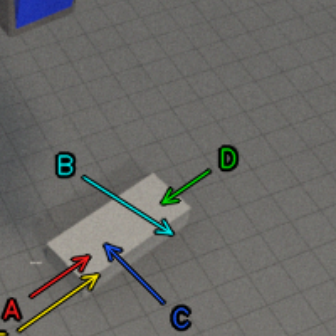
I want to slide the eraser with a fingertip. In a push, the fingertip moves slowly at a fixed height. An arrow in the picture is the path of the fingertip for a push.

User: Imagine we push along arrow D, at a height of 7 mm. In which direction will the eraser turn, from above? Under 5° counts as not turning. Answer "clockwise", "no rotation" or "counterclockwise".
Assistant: no rotation

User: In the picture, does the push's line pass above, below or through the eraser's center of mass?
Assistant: Through it

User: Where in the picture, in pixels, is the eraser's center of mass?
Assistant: (118, 233)

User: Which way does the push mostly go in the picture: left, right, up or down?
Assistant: left

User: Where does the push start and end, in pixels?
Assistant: From (208, 171) to (163, 202)
